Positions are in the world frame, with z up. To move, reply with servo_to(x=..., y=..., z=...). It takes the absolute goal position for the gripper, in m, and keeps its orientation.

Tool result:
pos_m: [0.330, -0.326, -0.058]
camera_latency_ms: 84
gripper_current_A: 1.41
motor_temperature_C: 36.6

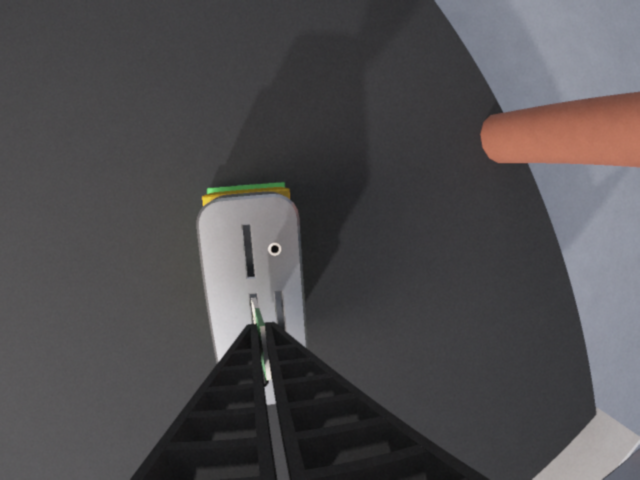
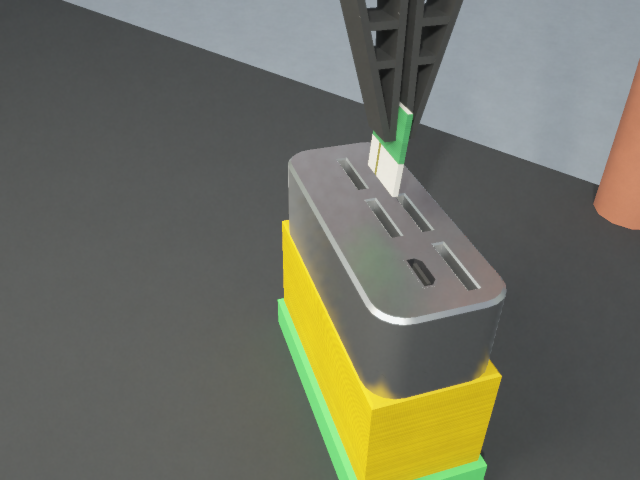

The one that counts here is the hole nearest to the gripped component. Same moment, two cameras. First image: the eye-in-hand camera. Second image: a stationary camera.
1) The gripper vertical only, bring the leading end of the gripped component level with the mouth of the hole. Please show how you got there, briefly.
Now at [0.330, -0.326, -0.058]
Move by [0.000, 0.000, -0.014]
x: 0.330 + 0.000 = 0.330
y: -0.326 + 0.000 = -0.326
z: -0.058 - 0.014 = -0.072
Final answer: servo_to(x=0.330, y=-0.326, z=-0.072)
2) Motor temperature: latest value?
36.6 C
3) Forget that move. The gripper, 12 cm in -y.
servo_to(x=0.330, y=-0.446, z=-0.058)
